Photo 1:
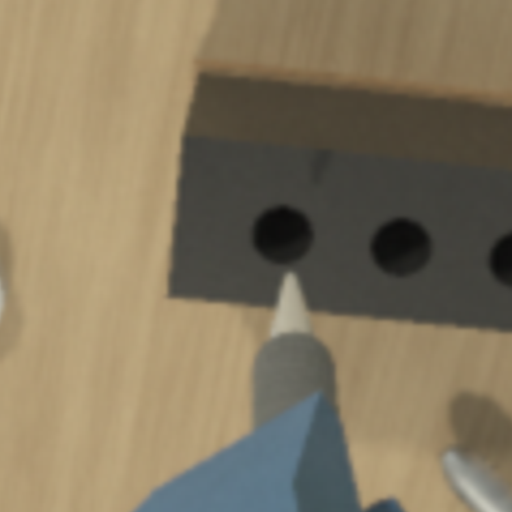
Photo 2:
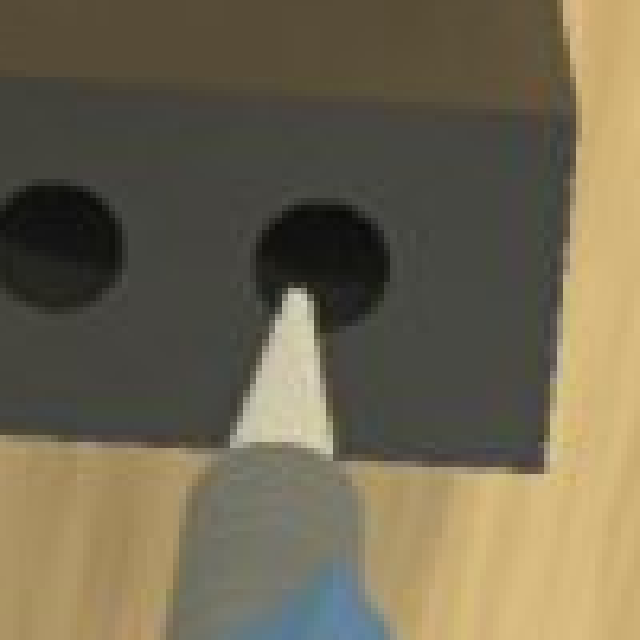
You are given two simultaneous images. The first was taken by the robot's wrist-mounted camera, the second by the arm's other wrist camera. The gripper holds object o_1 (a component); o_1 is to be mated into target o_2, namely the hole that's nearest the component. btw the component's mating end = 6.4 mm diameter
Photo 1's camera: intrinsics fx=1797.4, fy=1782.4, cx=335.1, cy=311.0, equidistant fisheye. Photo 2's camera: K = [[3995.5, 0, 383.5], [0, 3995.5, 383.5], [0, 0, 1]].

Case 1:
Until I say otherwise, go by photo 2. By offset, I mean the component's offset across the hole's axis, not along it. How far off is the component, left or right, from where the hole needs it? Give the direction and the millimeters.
1 mm left

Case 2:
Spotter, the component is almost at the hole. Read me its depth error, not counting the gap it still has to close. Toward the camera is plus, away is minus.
+2 mm

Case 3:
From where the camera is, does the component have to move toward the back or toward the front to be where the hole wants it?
back

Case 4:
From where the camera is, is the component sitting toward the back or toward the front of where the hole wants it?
front
